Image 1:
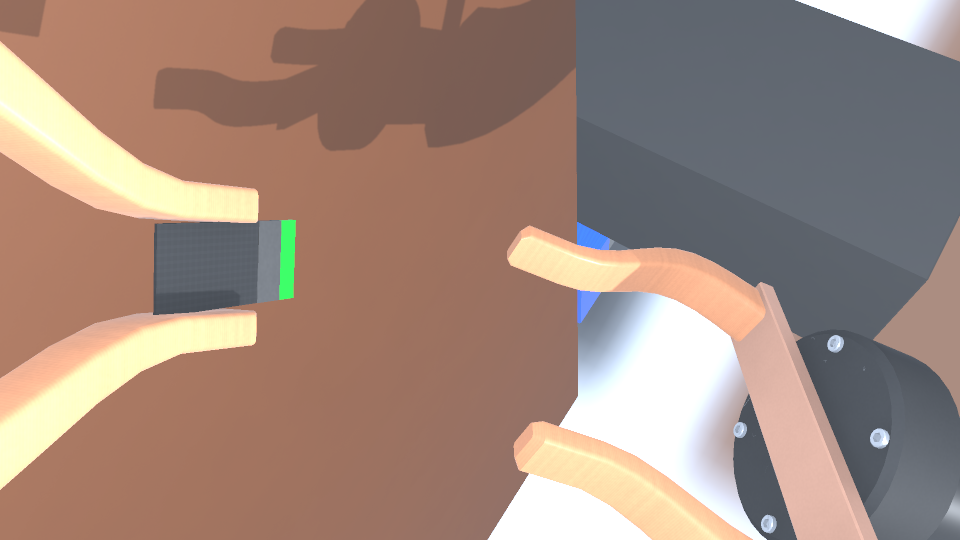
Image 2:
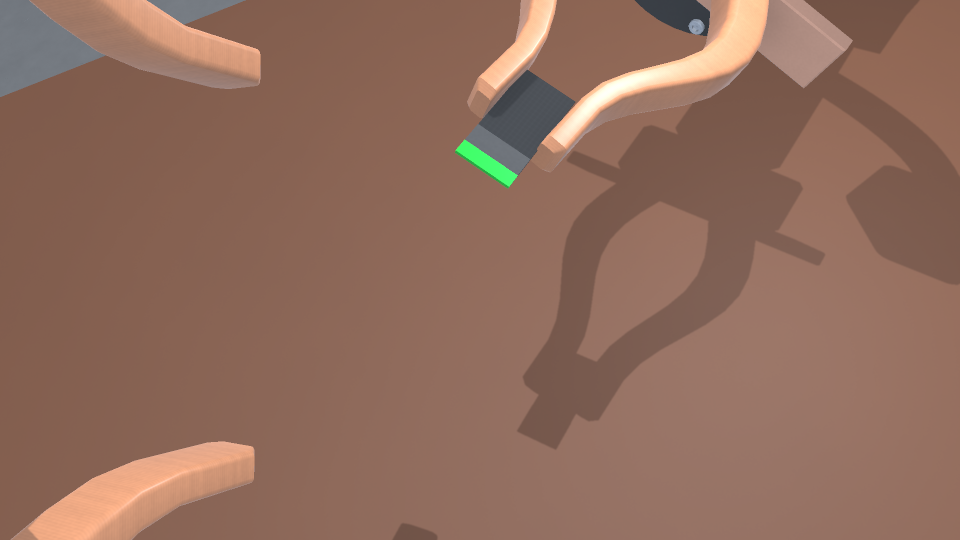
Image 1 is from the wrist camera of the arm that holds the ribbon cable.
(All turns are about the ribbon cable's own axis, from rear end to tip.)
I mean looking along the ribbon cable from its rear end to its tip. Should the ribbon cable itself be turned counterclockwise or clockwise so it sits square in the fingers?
counterclockwise
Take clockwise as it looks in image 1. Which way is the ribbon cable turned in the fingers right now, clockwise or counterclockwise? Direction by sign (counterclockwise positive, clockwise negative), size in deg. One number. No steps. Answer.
-5
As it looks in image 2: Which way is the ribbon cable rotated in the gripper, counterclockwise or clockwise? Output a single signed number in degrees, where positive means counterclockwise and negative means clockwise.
5
